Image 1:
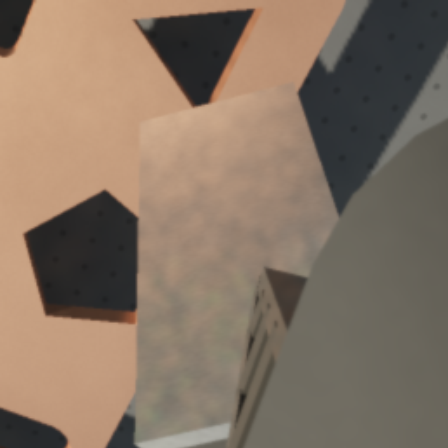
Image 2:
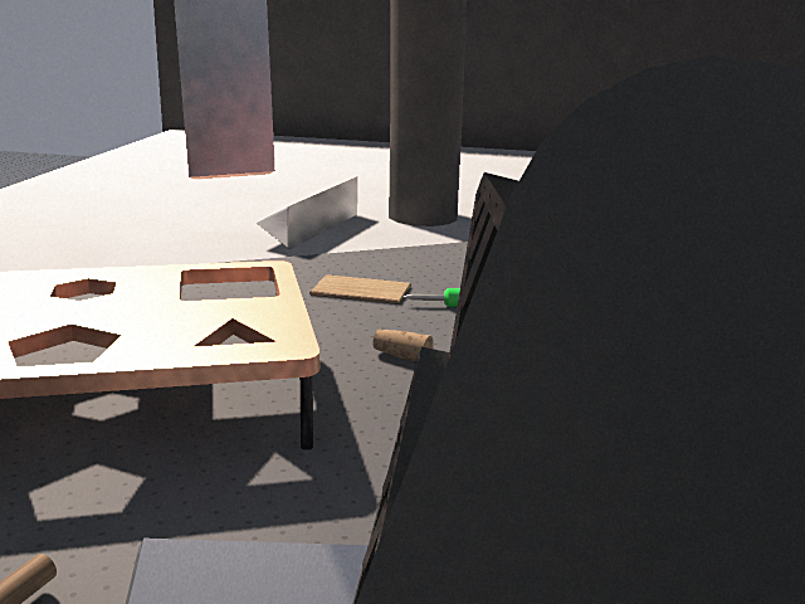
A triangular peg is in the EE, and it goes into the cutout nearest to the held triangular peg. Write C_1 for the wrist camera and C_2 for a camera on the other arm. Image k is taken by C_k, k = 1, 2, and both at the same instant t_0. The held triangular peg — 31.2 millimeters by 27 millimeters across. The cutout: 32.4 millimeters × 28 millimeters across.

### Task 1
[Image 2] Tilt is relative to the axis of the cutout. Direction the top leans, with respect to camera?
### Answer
Away from the camera.
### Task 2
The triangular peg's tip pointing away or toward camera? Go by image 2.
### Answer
toward
